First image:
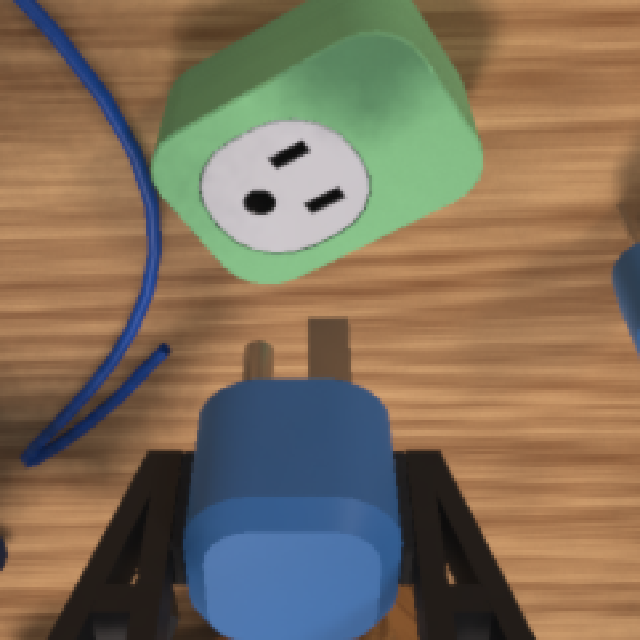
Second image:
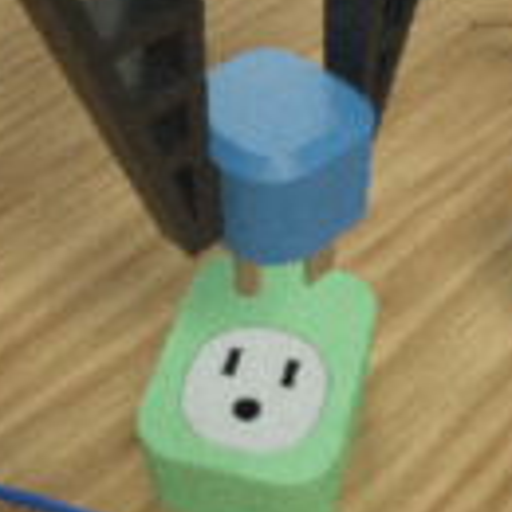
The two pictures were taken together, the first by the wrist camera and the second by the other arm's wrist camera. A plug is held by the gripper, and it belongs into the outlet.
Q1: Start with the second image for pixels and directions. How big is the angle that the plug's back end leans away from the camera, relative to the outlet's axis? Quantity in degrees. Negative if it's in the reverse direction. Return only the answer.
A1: 0
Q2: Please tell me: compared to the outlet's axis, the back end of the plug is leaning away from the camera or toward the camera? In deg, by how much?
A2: 0°
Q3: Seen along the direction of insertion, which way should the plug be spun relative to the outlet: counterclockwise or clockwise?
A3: It should be spun counterclockwise.
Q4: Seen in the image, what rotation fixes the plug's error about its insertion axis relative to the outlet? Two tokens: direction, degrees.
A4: anticlockwise 32
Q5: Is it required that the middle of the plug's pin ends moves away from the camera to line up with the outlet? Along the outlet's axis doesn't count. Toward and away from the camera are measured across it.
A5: yes
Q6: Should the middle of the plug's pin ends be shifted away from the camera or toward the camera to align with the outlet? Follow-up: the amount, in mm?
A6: away, 1 mm
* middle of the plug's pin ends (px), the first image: (295, 348)
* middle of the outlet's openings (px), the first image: (284, 189)
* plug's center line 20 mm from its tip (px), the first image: (294, 455)
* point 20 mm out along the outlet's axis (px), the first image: (282, 258)
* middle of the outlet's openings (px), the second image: (254, 386)
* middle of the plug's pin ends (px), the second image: (272, 272)
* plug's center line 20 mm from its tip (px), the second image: (271, 191)
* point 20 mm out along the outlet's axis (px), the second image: (251, 327)
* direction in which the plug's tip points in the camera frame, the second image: [0.03, 0.64, 0.77]
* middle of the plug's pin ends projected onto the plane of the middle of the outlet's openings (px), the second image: (275, 391)
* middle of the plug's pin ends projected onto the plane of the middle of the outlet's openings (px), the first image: (297, 205)
